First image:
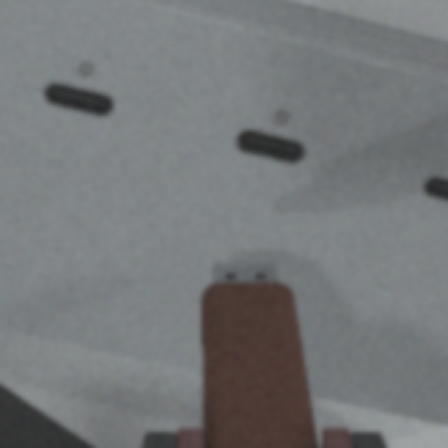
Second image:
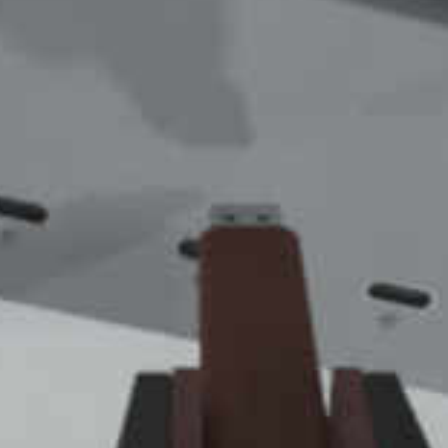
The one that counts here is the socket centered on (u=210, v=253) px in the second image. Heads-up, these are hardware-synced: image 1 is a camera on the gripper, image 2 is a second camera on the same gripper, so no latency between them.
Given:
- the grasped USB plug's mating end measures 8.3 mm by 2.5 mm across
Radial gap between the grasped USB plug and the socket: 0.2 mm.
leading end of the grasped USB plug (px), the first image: (244, 269)
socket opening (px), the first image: (271, 146)
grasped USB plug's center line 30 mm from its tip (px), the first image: (259, 441)
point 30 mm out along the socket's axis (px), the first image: (293, 280)
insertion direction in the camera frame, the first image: [0.00, -0.41, 0.91]
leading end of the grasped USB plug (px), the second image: (245, 211)
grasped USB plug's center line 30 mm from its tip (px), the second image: (261, 404)
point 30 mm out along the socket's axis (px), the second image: (217, 433)
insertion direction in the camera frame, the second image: [0.00, -0.41, 0.91]
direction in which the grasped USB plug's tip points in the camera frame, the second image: [0.00, -0.41, 0.91]
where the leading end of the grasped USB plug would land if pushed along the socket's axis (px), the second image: (241, 167)
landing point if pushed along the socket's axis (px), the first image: (240, 231)
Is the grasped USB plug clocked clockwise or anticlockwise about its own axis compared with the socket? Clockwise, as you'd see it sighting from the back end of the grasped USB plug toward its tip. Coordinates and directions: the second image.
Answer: anticlockwise
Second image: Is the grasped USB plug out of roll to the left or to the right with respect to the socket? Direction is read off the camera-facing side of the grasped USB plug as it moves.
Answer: left
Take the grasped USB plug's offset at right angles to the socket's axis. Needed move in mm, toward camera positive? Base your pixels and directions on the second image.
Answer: -12.3 mm
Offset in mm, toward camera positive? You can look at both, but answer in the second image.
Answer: 12.3 mm
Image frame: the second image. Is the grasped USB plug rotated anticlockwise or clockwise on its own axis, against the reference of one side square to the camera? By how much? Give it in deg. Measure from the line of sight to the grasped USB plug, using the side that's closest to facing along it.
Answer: clockwise, 5°
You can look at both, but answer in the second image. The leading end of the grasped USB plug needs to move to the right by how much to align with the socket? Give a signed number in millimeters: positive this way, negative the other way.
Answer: -4.4
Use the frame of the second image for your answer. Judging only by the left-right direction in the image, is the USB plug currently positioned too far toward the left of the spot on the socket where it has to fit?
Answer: No
